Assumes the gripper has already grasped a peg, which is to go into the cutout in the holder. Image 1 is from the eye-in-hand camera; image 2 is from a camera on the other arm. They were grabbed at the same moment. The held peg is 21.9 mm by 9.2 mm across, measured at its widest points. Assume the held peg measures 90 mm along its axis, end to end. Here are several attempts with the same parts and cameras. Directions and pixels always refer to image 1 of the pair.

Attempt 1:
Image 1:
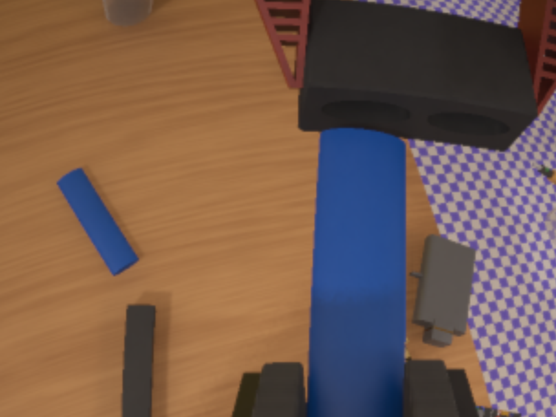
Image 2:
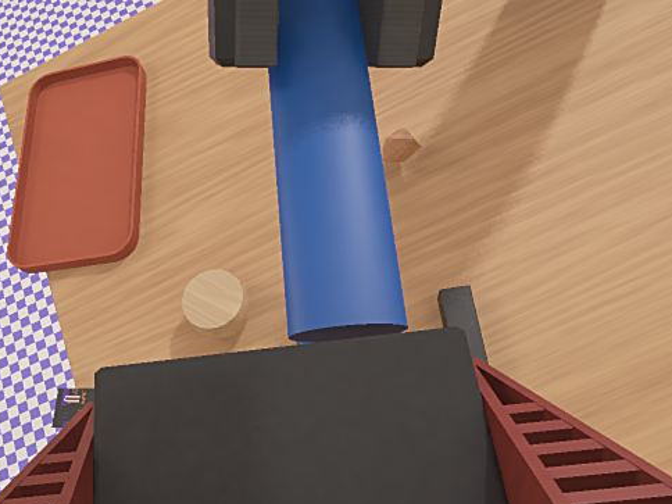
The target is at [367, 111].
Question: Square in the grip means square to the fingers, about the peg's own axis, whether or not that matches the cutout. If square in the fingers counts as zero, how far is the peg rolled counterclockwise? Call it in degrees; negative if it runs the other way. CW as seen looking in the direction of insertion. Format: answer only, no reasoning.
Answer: -12.0
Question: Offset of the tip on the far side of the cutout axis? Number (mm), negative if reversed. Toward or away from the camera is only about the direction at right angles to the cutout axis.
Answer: 4
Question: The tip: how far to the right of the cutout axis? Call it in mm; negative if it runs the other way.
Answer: -1
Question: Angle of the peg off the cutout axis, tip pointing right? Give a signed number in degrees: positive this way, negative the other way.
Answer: 2.5
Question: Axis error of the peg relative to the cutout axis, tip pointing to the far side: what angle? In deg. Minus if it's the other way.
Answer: 1.8

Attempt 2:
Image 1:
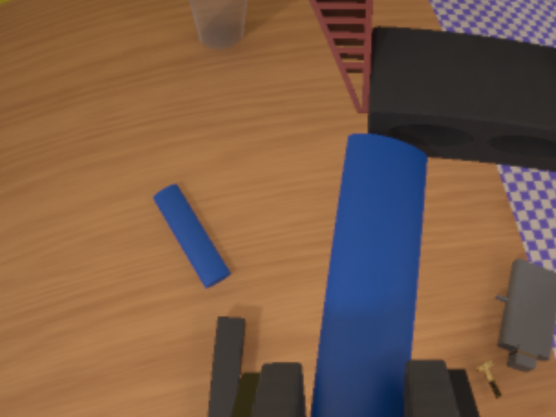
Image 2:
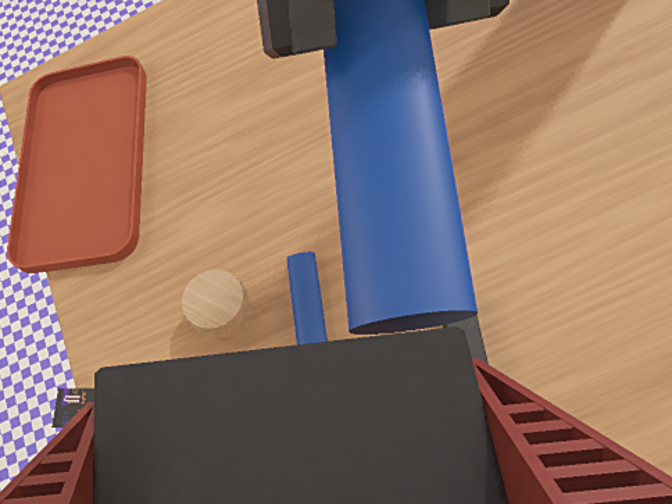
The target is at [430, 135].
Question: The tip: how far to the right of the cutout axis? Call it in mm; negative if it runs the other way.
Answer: -11
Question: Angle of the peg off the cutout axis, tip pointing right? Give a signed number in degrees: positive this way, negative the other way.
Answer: 3.6
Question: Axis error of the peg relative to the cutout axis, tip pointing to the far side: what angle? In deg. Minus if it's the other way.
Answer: 3.0

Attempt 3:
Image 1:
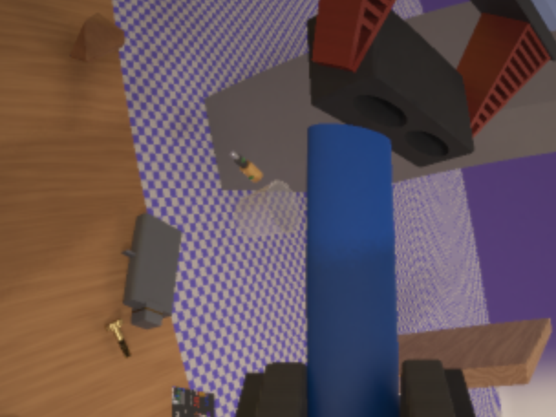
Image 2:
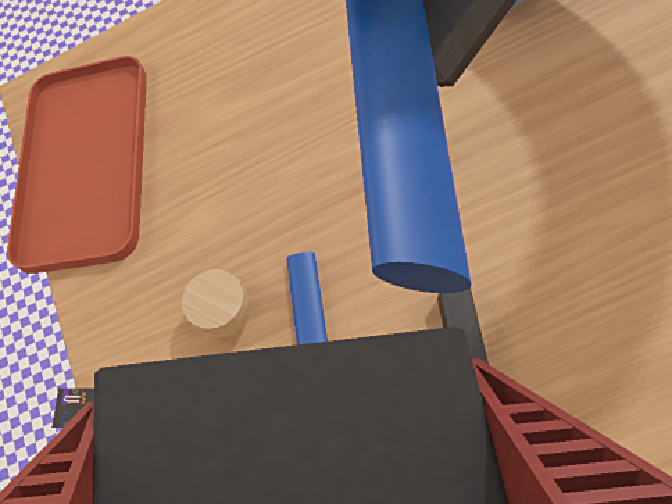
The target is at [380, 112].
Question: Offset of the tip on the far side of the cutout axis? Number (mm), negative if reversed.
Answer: -12
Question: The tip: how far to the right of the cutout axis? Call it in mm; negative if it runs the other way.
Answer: -9
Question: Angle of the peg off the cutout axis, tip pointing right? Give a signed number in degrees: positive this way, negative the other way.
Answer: 3.0
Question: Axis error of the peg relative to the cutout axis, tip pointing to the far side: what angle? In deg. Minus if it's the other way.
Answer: 4.0

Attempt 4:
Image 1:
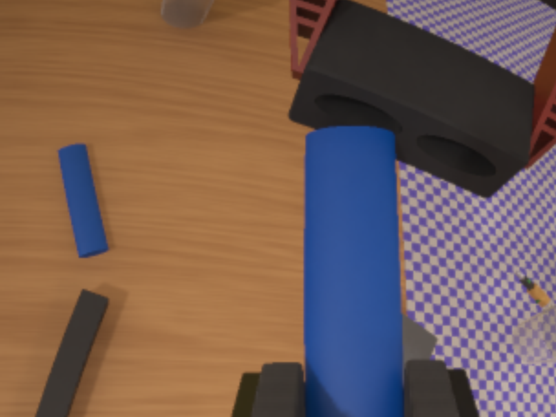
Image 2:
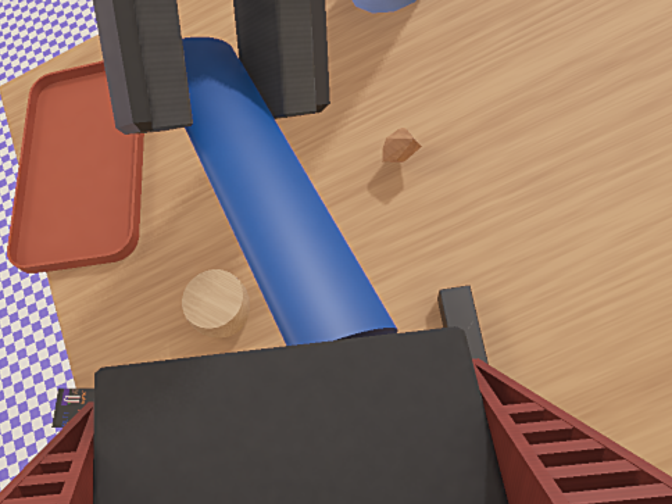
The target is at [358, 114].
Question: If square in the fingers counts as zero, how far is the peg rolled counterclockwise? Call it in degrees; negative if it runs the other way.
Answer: 0.0
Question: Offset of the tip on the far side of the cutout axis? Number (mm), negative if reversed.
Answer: 5
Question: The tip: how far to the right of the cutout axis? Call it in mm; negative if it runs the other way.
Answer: 0
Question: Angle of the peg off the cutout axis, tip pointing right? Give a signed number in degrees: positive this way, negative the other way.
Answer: -15.7
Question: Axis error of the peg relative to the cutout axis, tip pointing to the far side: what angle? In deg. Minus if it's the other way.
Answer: -7.2

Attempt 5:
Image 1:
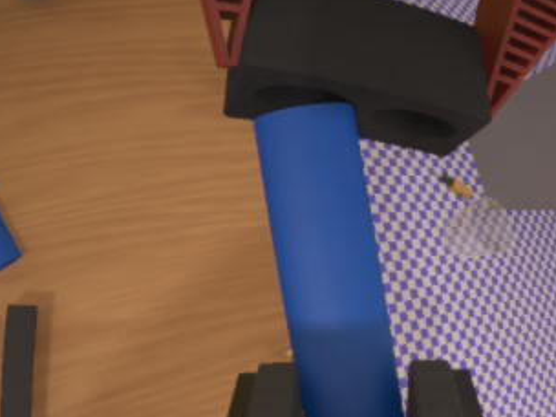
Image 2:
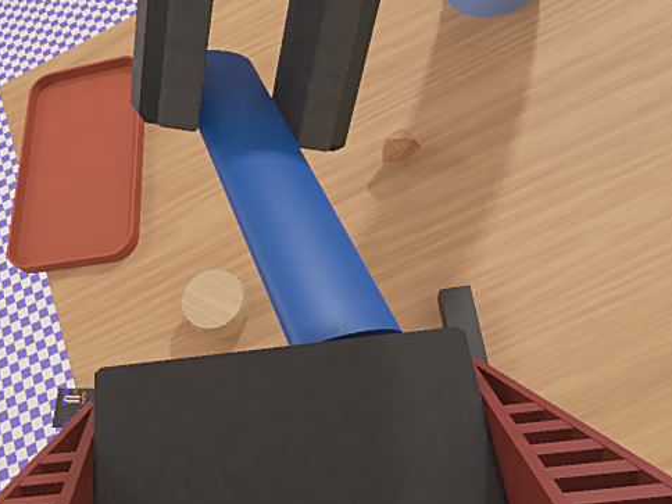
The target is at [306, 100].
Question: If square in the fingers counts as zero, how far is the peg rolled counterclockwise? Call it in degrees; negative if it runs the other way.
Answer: -5.6
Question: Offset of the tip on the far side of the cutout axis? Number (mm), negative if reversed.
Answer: 2
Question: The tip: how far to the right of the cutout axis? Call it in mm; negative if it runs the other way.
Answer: -1
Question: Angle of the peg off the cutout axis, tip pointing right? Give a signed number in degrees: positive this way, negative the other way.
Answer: -9.7
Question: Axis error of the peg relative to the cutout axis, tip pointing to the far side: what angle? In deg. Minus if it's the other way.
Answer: -13.6

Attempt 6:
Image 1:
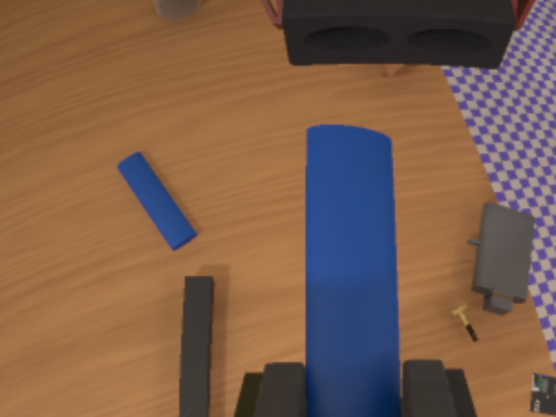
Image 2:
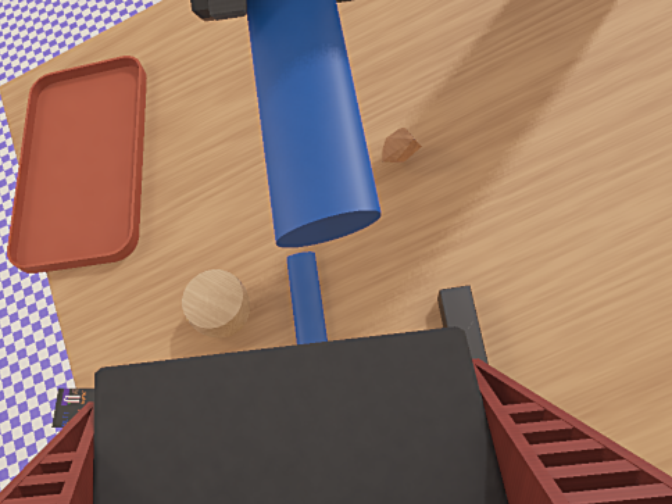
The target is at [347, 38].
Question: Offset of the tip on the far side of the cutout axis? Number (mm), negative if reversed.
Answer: 5
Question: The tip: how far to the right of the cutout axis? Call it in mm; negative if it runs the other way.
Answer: 0
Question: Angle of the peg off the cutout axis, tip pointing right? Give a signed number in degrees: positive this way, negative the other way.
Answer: 0.0
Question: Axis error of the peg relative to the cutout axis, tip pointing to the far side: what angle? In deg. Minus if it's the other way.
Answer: 0.0
